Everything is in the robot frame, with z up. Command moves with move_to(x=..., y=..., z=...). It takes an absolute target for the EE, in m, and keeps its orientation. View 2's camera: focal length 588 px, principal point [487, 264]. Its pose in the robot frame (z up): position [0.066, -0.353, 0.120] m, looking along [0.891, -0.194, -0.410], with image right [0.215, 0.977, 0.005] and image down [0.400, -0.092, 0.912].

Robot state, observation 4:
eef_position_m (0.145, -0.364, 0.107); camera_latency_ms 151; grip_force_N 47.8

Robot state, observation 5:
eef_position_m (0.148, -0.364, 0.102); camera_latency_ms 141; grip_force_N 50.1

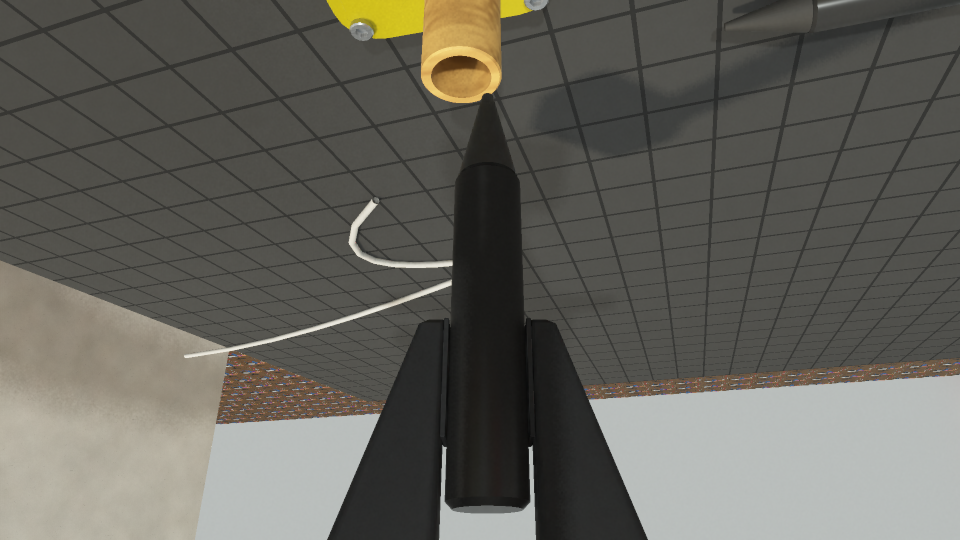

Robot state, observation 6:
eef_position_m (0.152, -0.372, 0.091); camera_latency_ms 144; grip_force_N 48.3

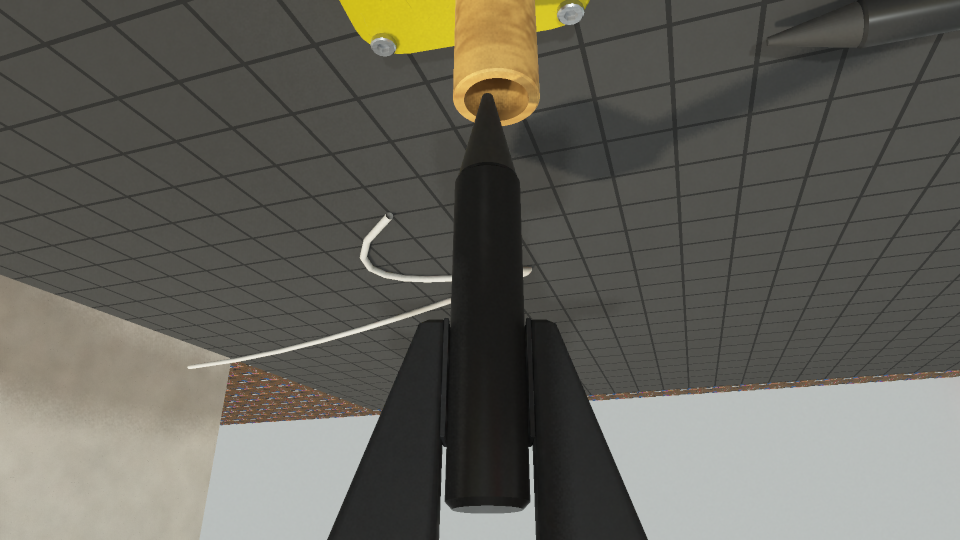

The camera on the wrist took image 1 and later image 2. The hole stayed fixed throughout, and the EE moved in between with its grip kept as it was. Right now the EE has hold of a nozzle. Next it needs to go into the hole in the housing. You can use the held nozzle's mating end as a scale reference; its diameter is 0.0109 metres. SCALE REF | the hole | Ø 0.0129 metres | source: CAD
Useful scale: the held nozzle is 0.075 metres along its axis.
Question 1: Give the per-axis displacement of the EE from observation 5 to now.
(0.004, -0.008, -0.011)
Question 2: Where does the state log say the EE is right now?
(0.152, -0.372, 0.091)
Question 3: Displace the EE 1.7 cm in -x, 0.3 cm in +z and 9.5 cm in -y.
move_to(x=0.135, y=-0.467, z=0.094)
